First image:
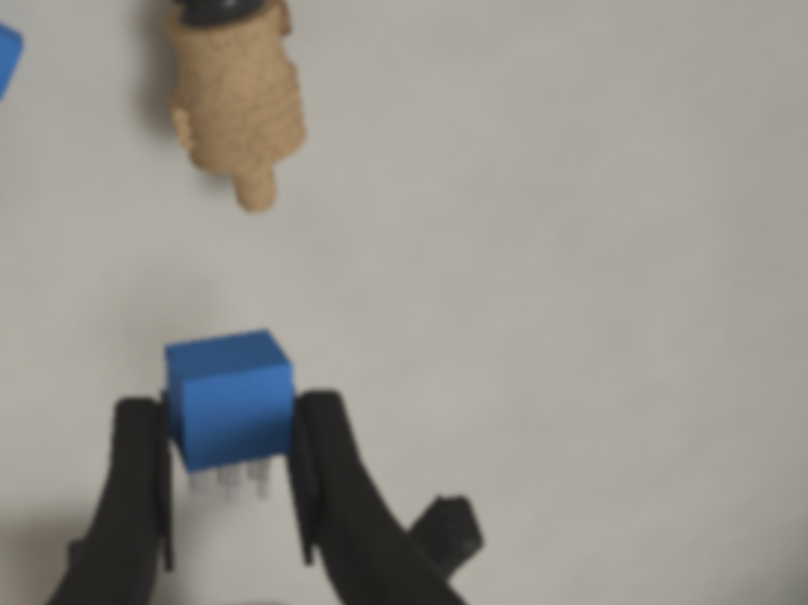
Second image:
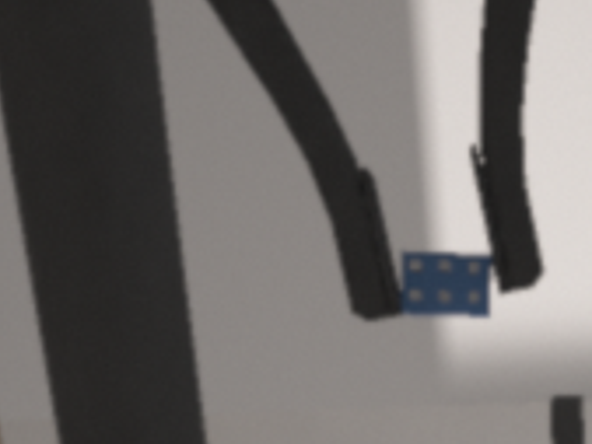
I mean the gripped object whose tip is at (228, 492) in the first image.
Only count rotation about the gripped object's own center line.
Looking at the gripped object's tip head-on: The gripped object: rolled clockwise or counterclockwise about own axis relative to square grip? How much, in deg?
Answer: clockwise, 13 deg

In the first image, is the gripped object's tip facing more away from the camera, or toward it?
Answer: away

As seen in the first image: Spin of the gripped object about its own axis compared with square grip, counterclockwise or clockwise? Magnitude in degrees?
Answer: counterclockwise, 13 deg
